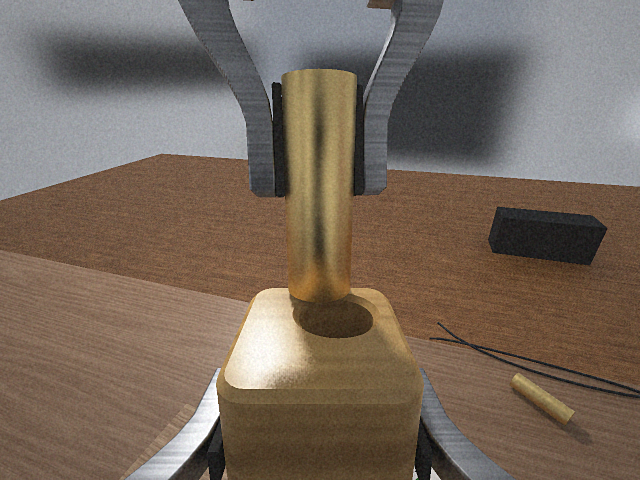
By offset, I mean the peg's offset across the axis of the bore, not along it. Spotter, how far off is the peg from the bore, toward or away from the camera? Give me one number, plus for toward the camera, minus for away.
-12 mm
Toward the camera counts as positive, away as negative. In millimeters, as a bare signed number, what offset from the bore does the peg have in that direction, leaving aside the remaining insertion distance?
-12
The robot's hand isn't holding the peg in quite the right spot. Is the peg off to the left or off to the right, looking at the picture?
It's off to the left.
